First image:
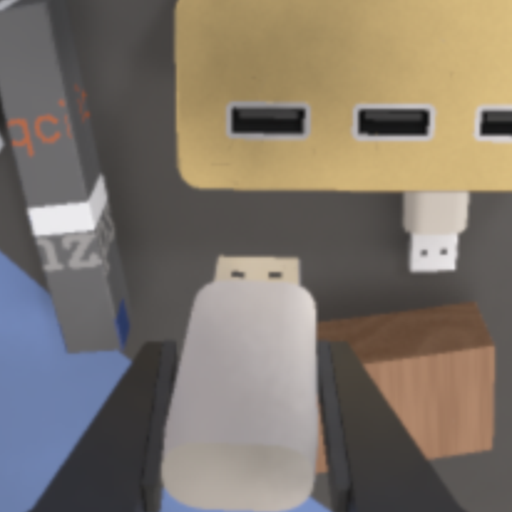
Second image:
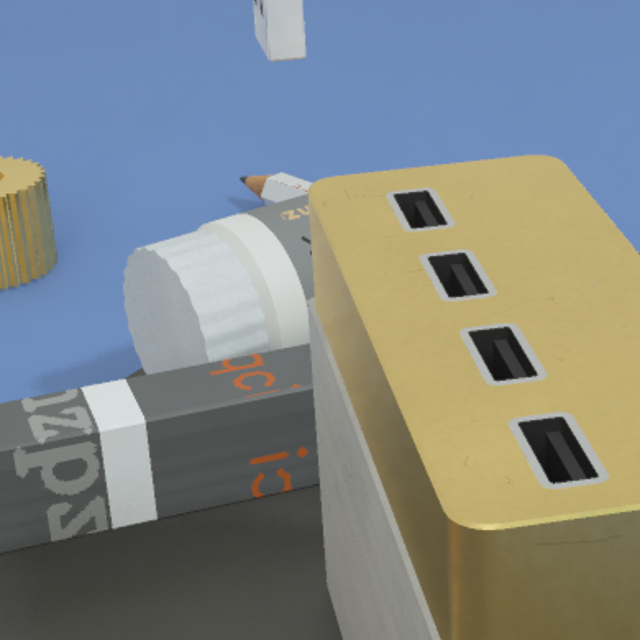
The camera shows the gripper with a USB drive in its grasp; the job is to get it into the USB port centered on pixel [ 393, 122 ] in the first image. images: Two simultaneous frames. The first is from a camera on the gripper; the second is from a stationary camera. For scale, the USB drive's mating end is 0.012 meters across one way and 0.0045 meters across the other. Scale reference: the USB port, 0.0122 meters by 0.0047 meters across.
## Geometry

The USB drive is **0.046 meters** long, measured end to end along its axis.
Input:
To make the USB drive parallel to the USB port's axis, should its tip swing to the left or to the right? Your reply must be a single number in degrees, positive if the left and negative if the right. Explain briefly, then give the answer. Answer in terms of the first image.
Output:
Tip at (258, 270)
30 mm back along its center line: (246, 388)
If it were straight, that would be at (256, 390)
The difference has a component of 9.2 px to the left
At about 8.45 px/mm, that's 9.2 / 8.45 = 1.1 mm
Its tail end leans asin(1.1 / 30) = 2° that way, so its tip points to the right
Final answer: 2
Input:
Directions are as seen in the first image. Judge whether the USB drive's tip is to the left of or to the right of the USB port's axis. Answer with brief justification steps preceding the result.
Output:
Tip at (258, 270), USB port at (393, 122)
Gap along the axis ≈ 22.3 mm
Pushed straight in, it lands at (259, 208)
Its miss has a component of 148.4 px to the left
Scale that way ≈ 5.88 px/mm
Offset = 148.4 / 5.88 = 25.2 mm
Final answer: left
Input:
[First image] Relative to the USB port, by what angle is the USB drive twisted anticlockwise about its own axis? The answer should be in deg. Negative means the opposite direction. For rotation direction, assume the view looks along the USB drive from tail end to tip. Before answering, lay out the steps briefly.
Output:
Across its tip, its midline runs from (218, 268) to (298, 270)
Matched to the USB port, that would run from (218, 268) to (298, 271)
So it's rolled about 1° anticlockwise
Final answer: 1
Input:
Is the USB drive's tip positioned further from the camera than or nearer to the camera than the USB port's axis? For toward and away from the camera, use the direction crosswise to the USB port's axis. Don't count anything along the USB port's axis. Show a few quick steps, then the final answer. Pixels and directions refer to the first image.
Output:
The first image: tip at (258, 270), USB port at (393, 122)
The second image: tip at (280, 48), USB port at (457, 275)
Let g be the gap along the axis, d the offset away from the first image's camera, and s the offset to the right in the first image
s ≈ -25.3 mm
In the first image it looks 11.8 mm out along the axis: 0.35 g + 0.91 d + 0.24 s = 11.8
In the second image it looks 27.9 mm out along the axis: 0.91 g - 0.17 d - 0.37 s = 27.9
Solving: g = 22.4 mm, d = 11.0 mm
Final answer: further
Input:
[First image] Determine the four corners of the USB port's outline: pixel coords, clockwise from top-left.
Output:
(358, 108), (430, 109), (428, 135), (357, 135)
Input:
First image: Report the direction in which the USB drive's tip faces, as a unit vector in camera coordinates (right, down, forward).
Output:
[0.07, -0.29, 0.95]
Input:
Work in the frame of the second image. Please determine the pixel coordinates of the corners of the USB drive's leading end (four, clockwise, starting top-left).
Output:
(255, 37), (291, 34), (306, 58), (269, 62)
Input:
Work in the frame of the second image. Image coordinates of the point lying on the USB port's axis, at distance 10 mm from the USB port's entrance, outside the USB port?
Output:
(455, 194)
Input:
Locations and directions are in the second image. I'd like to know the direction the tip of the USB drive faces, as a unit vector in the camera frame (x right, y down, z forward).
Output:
[0.05, 0.90, 0.44]
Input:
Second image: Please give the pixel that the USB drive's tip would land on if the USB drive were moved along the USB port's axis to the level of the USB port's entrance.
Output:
(293, 220)
